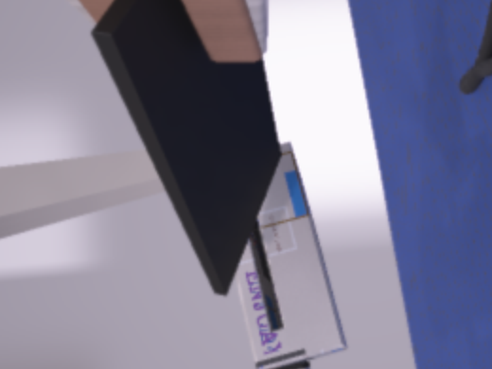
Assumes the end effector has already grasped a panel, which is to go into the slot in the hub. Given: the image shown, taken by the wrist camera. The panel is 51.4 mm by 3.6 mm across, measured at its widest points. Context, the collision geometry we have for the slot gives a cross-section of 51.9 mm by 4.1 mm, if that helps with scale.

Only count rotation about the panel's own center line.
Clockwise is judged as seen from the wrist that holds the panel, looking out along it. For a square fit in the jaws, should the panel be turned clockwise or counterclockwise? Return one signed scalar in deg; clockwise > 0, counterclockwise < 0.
-13

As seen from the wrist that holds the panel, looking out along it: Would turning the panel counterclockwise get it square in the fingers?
Yes

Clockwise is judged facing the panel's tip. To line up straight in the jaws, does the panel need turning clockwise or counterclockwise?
Clockwise

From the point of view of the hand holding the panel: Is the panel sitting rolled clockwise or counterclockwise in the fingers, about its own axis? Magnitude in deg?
Clockwise, 13°
